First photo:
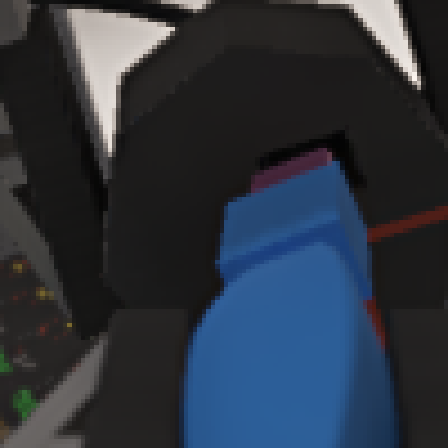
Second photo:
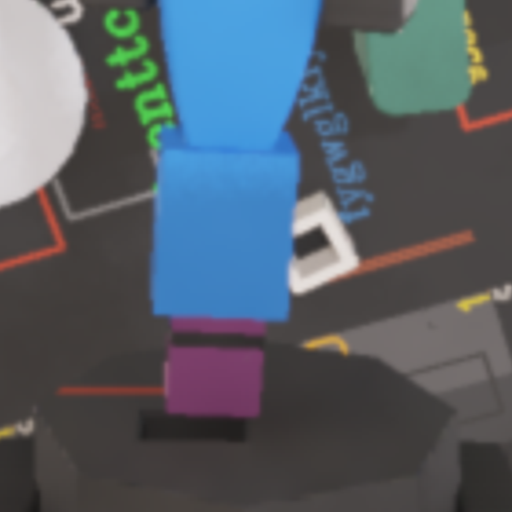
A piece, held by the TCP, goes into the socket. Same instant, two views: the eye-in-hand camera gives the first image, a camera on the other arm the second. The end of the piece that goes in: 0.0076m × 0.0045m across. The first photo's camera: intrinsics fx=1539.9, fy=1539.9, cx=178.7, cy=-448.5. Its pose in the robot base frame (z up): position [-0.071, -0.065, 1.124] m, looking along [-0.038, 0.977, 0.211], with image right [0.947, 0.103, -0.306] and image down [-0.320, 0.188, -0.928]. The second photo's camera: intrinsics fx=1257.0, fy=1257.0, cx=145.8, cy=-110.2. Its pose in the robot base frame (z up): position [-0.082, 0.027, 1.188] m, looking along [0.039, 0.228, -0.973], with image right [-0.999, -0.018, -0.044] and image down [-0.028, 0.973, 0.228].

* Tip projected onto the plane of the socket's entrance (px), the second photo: (210, 427)
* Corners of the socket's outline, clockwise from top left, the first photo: (261, 159), (346, 133), (363, 187), (278, 213)

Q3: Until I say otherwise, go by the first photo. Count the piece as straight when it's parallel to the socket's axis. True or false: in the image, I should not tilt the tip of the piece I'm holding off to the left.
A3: False
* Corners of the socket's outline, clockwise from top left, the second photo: (144, 411), (244, 412), (245, 439), (139, 438)
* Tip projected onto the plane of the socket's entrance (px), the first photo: (296, 172)
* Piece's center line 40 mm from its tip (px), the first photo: (289, 387)
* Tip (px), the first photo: (298, 182)
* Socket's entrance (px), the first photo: (312, 173)
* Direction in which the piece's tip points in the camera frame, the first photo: [0.09, 0.05, 0.99]
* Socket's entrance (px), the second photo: (193, 425)
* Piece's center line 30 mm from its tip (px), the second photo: (233, 49)

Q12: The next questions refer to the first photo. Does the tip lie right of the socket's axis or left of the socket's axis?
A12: Left

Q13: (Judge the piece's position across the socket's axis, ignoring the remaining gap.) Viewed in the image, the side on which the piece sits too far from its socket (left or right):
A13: Left
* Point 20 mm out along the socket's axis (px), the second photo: (188, 186)
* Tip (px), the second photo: (210, 402)

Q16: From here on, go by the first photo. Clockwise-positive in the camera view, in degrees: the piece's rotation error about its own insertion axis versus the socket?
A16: -6°

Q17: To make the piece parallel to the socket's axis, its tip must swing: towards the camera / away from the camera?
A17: Towards

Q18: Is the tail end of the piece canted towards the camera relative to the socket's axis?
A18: Yes

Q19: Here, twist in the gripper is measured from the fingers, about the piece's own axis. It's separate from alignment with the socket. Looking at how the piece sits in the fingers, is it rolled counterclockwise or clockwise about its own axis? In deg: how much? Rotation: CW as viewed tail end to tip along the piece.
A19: Counterclockwise, 21 deg

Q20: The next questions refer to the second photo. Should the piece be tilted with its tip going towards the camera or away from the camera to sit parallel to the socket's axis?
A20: Towards
